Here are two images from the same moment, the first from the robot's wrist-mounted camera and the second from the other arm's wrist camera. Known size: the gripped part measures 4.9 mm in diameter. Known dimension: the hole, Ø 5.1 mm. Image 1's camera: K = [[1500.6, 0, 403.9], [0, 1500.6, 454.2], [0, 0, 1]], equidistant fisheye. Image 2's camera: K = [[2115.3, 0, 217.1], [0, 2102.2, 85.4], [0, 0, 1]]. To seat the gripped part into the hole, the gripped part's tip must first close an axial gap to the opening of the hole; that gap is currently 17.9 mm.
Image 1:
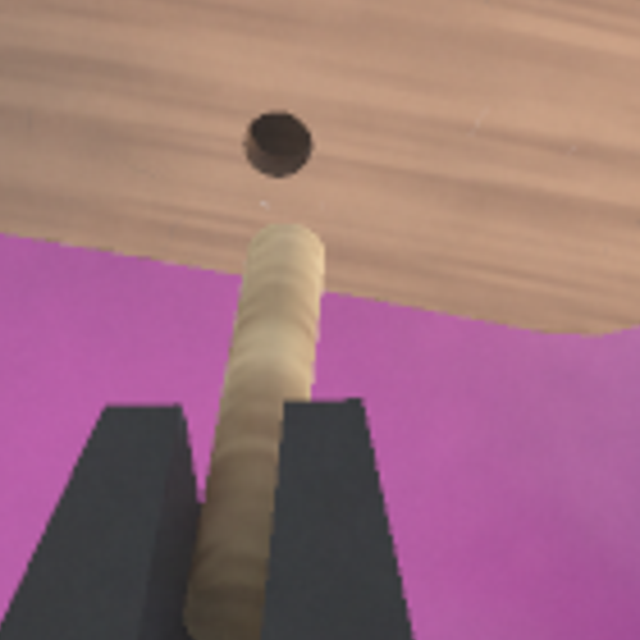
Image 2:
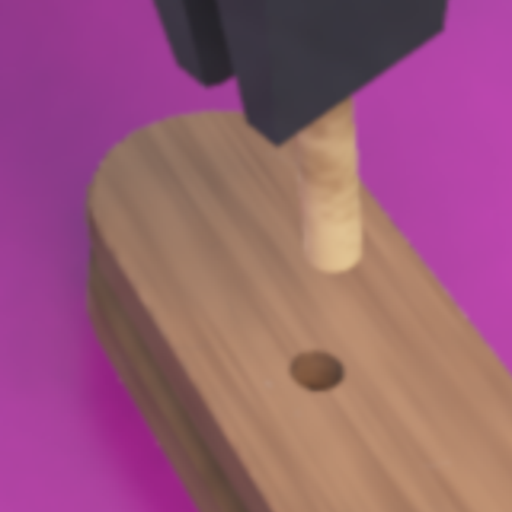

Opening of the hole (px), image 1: (277, 144)
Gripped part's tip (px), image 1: (286, 256)
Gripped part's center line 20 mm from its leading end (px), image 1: (257, 459)
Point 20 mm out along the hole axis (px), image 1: (250, 240)
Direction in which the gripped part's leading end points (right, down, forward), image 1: [0.01, -0.63, 0.77]
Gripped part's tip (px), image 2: (333, 249)
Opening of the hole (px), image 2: (317, 370)
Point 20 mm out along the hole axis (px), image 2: (338, 210)
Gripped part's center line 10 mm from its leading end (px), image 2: (327, 171)
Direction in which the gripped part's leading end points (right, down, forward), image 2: [0.09, 0.70, 0.71]
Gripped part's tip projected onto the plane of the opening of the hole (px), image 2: (314, 392)
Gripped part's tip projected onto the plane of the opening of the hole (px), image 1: (304, 168)
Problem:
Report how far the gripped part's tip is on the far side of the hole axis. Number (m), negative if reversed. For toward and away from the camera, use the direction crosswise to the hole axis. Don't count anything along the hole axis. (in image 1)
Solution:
0.0013
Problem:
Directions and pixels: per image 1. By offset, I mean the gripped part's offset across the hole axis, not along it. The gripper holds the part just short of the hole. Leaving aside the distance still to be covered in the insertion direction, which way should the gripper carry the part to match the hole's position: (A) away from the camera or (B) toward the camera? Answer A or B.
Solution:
B
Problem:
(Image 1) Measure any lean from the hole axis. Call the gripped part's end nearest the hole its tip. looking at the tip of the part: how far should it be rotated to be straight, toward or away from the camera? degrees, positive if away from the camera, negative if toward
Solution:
+10°
